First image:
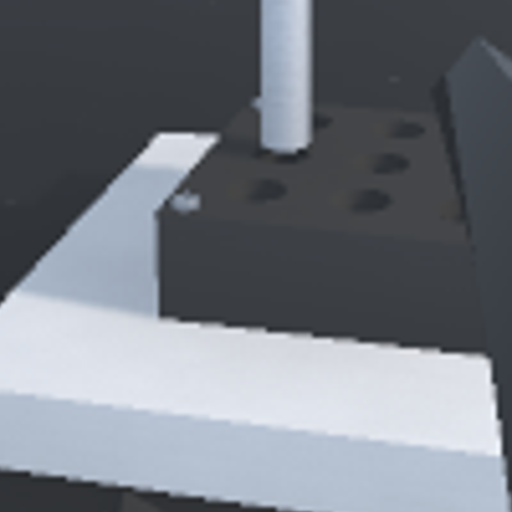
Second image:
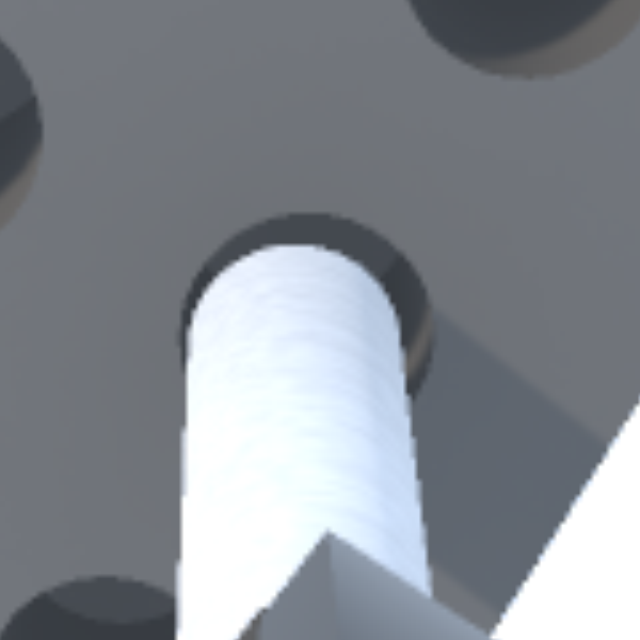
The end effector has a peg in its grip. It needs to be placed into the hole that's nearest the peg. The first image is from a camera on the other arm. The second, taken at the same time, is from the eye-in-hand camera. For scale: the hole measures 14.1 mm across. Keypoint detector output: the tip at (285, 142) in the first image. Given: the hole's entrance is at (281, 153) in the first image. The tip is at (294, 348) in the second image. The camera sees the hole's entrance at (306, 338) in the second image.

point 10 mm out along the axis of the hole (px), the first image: (281, 114)
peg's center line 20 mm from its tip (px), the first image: (285, 63)
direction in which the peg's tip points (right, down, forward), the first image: [-0.01, 0.86, 0.52]
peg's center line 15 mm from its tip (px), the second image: (298, 450)
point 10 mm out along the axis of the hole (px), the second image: (310, 403)
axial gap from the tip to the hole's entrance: 3.1 mm
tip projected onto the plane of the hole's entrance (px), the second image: (293, 328)
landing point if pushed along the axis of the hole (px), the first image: (285, 154)
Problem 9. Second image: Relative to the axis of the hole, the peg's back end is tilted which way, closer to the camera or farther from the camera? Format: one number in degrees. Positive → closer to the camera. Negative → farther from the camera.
0.1
